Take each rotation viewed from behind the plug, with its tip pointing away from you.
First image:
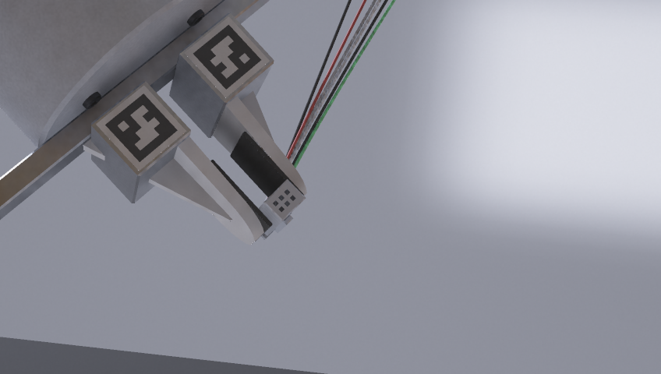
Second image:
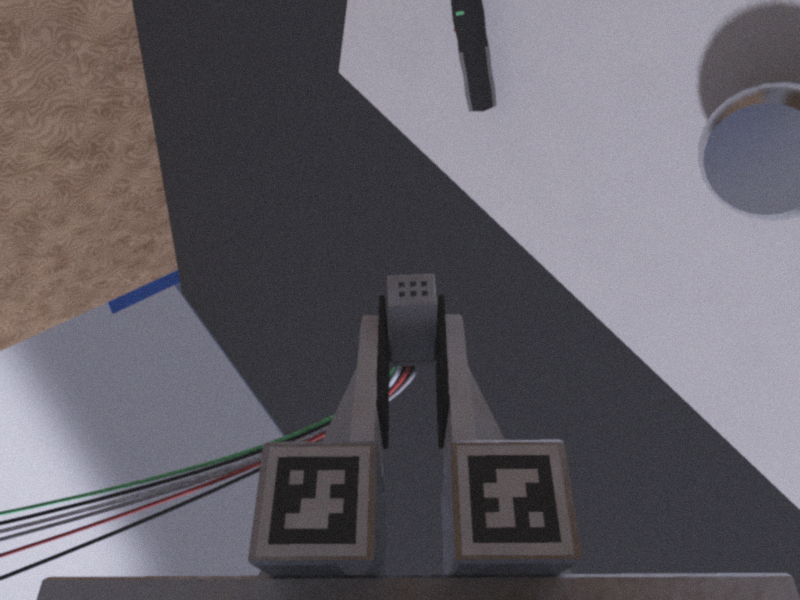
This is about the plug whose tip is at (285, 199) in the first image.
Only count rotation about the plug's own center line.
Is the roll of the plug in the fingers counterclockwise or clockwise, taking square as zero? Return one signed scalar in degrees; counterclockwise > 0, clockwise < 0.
-2

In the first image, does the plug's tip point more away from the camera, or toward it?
toward

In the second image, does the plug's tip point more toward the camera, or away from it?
toward
